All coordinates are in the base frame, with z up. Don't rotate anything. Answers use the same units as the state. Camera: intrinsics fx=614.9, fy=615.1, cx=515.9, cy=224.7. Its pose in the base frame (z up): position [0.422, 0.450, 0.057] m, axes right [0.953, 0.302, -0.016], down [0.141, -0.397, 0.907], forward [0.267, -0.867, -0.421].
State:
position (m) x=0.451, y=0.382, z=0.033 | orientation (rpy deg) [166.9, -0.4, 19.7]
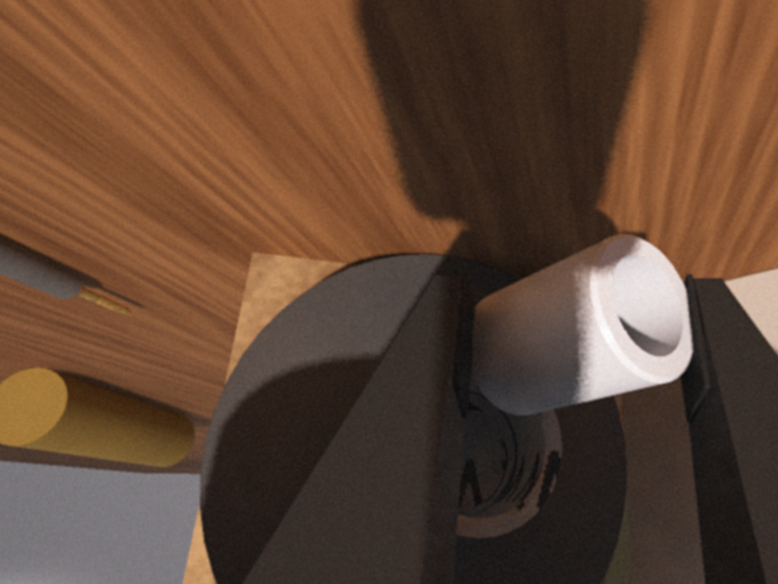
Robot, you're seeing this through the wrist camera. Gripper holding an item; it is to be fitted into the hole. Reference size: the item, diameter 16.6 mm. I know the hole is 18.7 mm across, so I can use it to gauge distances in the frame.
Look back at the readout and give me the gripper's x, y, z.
x=0.451, y=0.382, z=0.033

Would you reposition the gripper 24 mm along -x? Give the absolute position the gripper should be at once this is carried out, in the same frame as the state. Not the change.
x=0.427, y=0.382, z=0.033

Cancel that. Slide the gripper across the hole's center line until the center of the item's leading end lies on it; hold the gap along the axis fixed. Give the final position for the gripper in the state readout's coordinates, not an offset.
x=0.449, y=0.382, z=0.044
